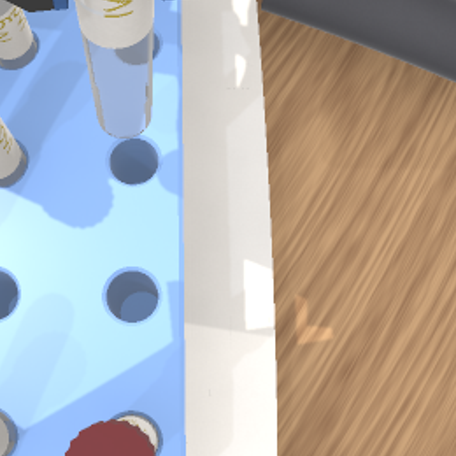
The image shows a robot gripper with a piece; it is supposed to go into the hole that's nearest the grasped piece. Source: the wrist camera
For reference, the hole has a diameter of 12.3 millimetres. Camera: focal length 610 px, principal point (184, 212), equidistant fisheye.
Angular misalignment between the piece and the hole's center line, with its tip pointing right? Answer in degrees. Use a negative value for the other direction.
-3

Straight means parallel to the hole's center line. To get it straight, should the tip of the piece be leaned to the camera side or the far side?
Lean it 2° to the camera side.

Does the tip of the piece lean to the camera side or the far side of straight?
It leans to the far side, by 2°.

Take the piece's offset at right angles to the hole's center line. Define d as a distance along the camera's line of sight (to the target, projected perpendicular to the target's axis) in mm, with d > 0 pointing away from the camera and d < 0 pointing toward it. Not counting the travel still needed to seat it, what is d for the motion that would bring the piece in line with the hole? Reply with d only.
-2.0

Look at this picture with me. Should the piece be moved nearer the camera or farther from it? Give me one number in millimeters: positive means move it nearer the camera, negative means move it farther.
+2.0 mm

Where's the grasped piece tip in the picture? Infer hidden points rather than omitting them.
(124, 115)

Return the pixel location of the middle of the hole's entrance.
(133, 160)

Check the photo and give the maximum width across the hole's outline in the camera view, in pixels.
50 px

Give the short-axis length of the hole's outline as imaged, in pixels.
46 px

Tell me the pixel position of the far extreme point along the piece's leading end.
(120, 93)

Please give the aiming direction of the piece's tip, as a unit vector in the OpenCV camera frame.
[-0.05, 0.25, 0.97]

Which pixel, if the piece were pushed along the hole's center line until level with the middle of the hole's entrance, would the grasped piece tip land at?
(132, 152)

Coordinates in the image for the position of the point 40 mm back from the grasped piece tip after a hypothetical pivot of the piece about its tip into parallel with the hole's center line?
(102, 7)

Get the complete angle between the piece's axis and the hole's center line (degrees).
3 degrees
